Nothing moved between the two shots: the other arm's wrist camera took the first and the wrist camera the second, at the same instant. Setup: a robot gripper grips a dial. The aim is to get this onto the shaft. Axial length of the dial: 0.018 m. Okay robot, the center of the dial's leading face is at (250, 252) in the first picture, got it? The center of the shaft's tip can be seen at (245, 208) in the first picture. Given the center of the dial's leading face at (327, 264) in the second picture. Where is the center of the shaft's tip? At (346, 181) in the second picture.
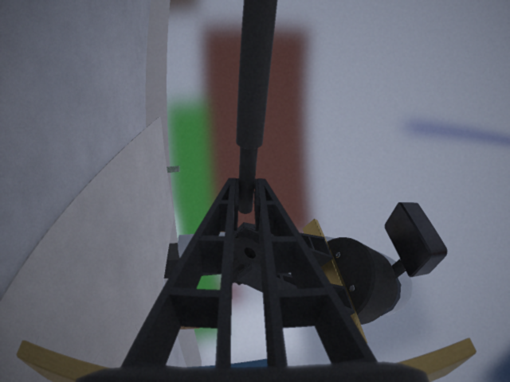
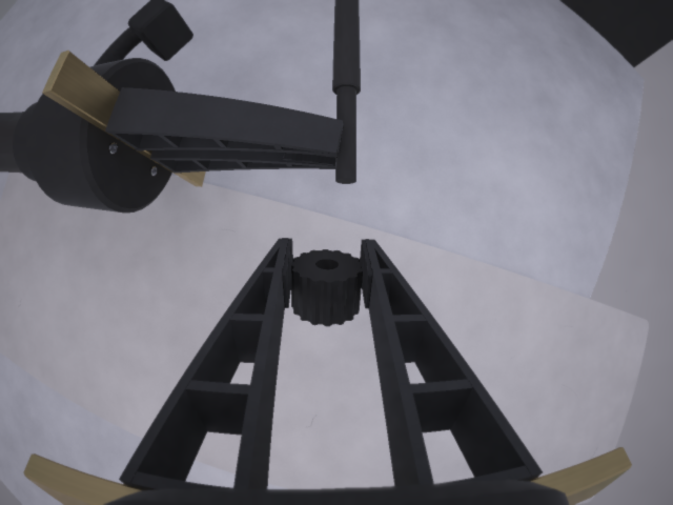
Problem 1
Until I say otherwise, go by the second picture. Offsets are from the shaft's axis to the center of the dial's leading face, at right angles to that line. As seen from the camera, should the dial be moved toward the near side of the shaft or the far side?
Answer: far
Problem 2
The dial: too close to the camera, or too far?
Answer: Too close
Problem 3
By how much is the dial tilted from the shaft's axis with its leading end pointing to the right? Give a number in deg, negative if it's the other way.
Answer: 2
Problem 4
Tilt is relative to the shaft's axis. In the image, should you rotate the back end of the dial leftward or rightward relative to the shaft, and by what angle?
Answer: Rightward, 2°
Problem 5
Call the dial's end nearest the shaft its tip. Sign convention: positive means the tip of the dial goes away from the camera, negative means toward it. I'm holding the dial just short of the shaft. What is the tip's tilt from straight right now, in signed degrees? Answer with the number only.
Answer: -29
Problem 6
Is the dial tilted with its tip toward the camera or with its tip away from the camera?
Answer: It's tilted 29° with its tip toward the camera.
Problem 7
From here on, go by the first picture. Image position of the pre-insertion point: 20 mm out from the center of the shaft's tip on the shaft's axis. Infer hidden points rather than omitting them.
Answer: (243, 232)
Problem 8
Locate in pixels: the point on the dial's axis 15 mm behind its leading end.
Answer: (237, 265)
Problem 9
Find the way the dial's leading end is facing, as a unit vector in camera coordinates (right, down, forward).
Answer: [0.55, -0.68, -0.48]
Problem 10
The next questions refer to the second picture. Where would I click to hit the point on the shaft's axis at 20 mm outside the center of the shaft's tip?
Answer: (345, 232)
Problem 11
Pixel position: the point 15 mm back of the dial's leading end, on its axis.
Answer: (326, 299)
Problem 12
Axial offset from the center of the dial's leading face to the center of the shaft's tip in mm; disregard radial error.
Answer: 32.0 mm
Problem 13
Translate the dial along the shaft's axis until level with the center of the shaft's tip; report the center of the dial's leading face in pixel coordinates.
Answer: (328, 178)
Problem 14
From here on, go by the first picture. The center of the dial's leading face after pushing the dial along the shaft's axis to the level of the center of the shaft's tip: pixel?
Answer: (253, 217)
